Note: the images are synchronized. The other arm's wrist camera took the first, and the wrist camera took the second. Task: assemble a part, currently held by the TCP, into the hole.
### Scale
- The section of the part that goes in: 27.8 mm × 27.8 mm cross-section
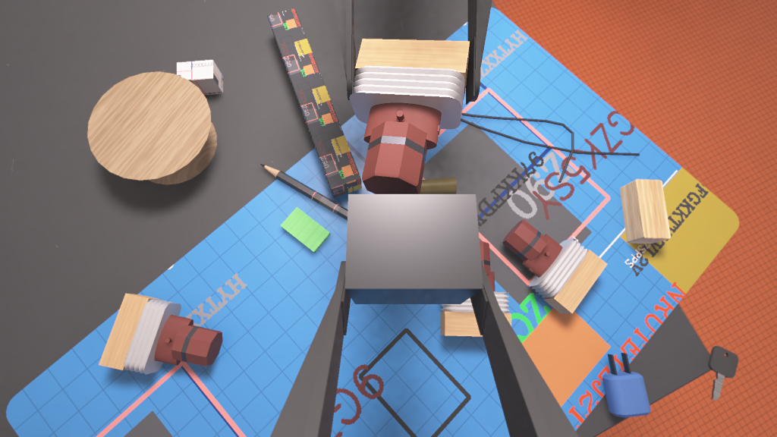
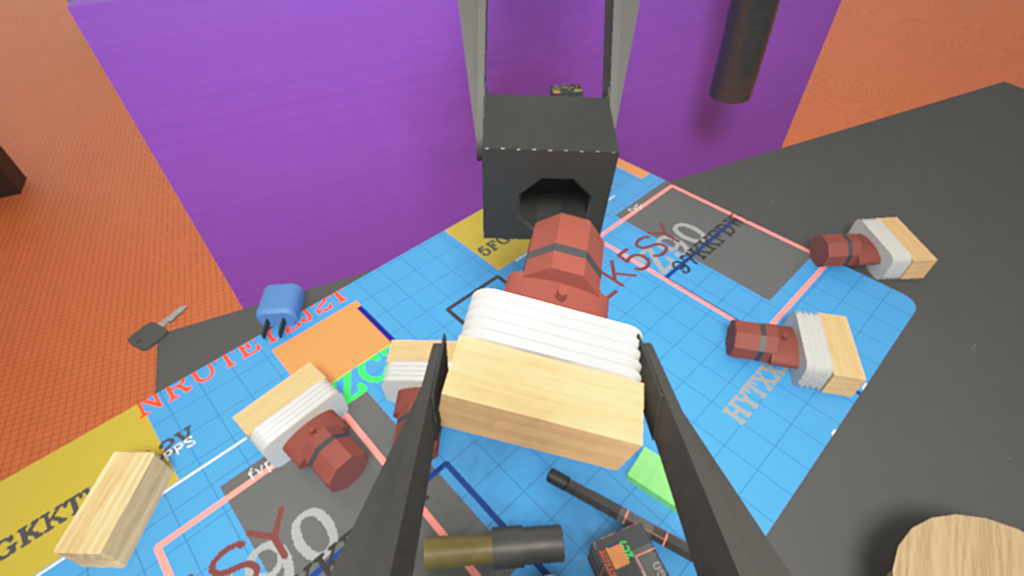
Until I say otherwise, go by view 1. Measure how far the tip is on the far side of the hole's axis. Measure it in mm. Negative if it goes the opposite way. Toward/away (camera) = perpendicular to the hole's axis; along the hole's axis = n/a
2.8
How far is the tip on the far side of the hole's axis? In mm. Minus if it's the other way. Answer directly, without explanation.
2.8
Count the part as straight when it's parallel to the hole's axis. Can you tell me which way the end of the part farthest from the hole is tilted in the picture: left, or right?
Right
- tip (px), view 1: (390,188)
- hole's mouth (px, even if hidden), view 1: (400,217)
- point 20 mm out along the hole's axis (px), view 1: (400,178)
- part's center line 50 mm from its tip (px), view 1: (407,103)
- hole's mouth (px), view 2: (554,207)
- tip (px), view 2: (566,240)
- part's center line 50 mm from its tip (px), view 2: (549,343)
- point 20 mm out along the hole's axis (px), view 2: (556,242)
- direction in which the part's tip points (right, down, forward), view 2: [0.18, -0.75, 0.63]
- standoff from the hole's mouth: 15.9 mm
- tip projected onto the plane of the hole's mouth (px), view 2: (564,213)
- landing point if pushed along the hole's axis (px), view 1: (390,219)
